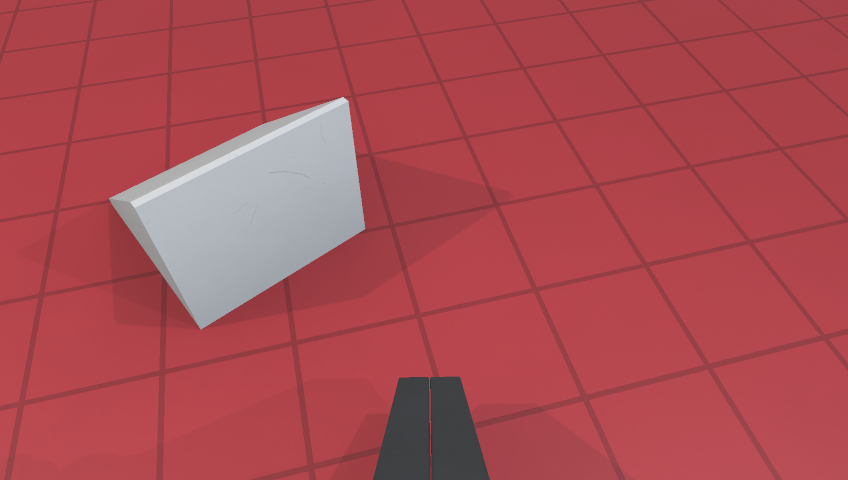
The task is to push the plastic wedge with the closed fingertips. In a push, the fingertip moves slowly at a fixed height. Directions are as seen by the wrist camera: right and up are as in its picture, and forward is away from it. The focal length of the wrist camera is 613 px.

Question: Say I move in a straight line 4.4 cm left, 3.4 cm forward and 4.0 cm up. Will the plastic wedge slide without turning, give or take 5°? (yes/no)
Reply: yes

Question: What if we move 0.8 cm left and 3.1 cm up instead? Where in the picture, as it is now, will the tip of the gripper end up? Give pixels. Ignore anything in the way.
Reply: (390, 256)
